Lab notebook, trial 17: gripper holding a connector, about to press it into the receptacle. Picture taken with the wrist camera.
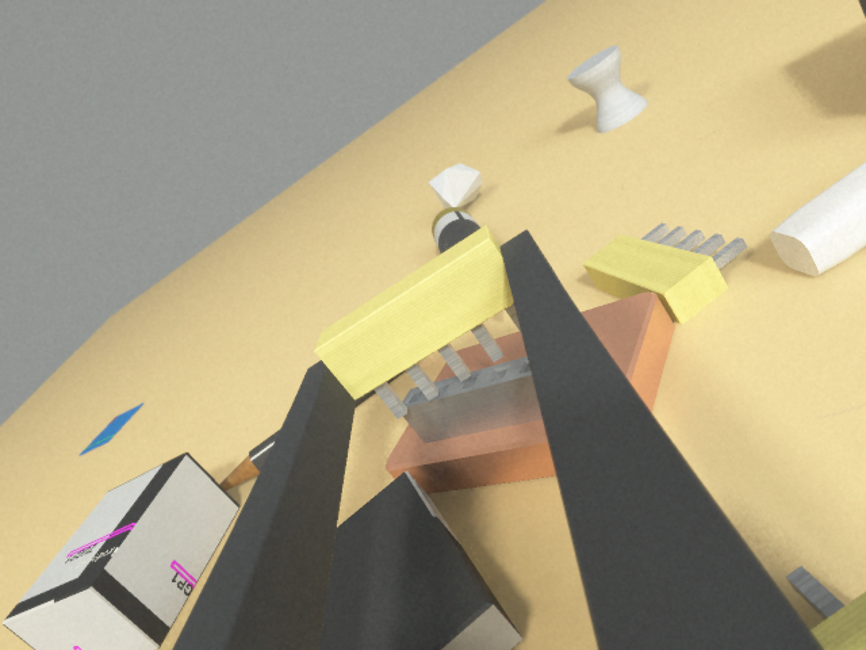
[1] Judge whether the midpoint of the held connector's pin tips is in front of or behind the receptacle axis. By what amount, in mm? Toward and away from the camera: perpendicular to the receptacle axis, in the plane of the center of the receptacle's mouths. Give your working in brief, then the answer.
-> Leading end at (465, 376), receptacle at (468, 381)
Gap along the axis ≈ 2.0 mm
Pushed straight in, it lands at (470, 383)
Its miss has a component of 2.6 px toward the viewer
Scale that way ≈ 2.03 px/mm
Offset = 2.6 / 2.03 = 1.3 mm
=> in front, 1.3 mm

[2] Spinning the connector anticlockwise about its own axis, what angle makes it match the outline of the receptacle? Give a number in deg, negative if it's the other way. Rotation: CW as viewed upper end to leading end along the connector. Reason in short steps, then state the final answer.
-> Across its leading end, its midline runs from (398, 416) to (536, 333)
Matched to the receptacle, that would run from (407, 392) to (533, 357)
So it's rolled about 29° anticlockwise
=> -29

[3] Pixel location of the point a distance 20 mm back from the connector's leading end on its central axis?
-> (410, 302)

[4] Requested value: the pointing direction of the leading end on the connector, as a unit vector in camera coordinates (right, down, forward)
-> [0.56, 0.76, 0.33]

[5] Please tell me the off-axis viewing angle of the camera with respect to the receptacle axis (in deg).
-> 65 degrees

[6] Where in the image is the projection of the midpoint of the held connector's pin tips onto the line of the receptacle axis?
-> (463, 374)
